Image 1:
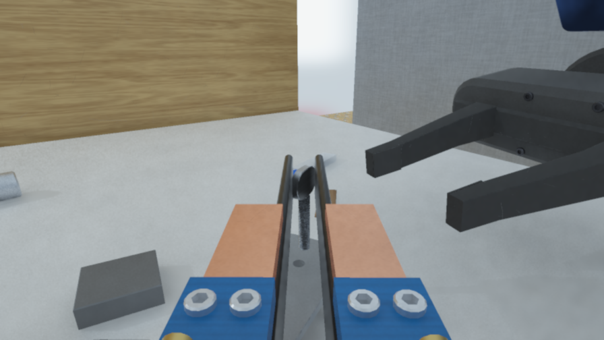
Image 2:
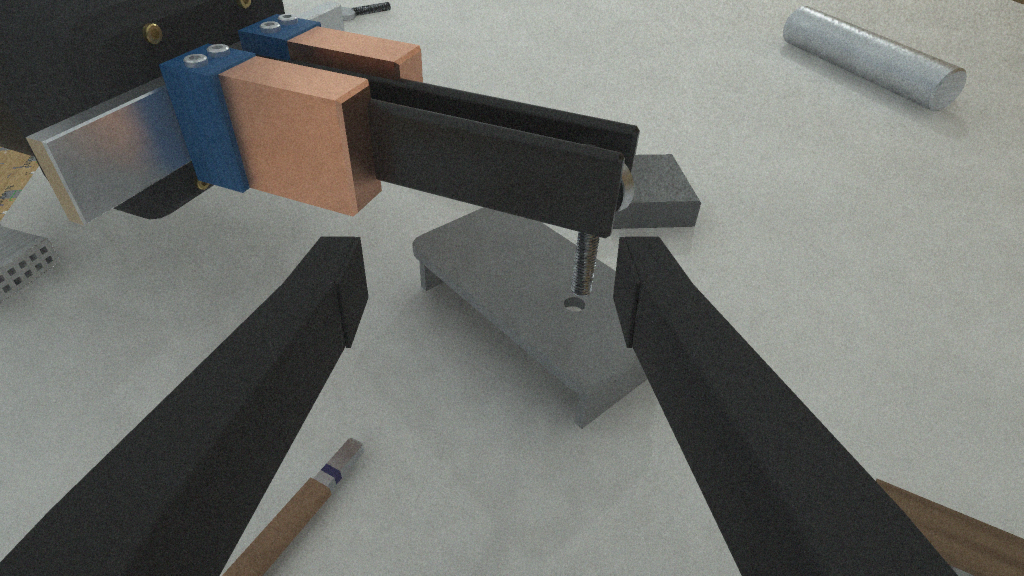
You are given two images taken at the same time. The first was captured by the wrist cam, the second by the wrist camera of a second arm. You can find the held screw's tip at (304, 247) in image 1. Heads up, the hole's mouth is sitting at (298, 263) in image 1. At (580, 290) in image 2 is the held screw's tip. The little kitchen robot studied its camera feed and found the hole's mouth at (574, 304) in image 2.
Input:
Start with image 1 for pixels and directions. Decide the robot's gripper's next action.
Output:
Shift the held screw 0.0029 m to the left and 0.0019 m nearer to the camera. Then slide it straight in.
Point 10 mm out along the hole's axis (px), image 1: (298, 246)
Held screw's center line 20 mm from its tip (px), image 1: (304, 213)
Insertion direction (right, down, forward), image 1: [0.01, 0.94, 0.35]
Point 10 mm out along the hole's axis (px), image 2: (578, 278)
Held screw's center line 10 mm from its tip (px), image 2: (584, 263)
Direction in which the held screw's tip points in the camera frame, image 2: [-0.03, 0.76, 0.65]
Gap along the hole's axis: 0.0084 m
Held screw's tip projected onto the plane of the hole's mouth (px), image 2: (577, 311)
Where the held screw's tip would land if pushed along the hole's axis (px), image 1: (304, 261)
